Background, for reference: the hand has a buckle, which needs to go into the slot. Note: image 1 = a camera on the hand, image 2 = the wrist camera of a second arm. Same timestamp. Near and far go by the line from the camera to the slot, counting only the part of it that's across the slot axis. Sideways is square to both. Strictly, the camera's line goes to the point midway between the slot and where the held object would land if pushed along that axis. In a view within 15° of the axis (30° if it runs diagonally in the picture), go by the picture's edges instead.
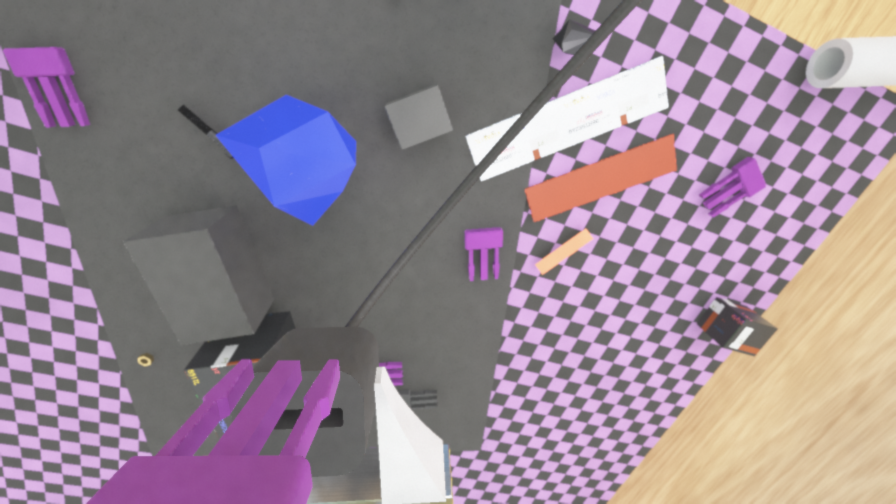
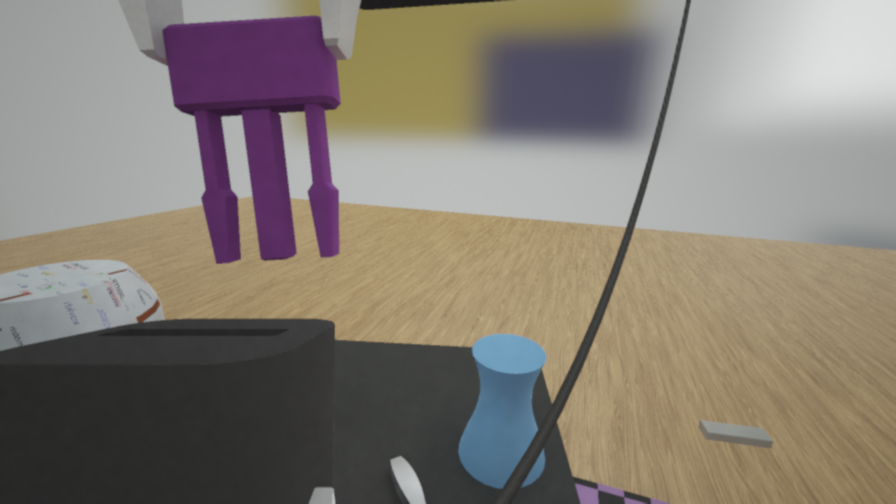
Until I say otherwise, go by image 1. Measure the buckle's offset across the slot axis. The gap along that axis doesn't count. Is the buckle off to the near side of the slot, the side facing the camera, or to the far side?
near
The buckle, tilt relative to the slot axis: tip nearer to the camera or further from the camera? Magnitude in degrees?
nearer, 10°
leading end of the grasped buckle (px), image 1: (290, 368)
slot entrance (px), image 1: (294, 419)
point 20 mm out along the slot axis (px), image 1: (265, 468)
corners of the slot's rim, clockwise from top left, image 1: (244, 411), (342, 407), (343, 426), (245, 430)
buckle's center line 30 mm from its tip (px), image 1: (222, 472)
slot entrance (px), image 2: (196, 332)
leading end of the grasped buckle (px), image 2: (279, 258)
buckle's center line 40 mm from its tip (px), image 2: (254, 54)
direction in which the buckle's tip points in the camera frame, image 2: [0.06, 0.99, 0.14]
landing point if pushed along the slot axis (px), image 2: (279, 313)
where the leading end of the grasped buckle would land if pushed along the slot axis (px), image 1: (305, 350)
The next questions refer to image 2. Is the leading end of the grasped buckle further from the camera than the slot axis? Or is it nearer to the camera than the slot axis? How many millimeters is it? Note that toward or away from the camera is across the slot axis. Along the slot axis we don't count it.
further, 16 mm
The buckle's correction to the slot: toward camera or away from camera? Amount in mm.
Toward camera, 16 mm.
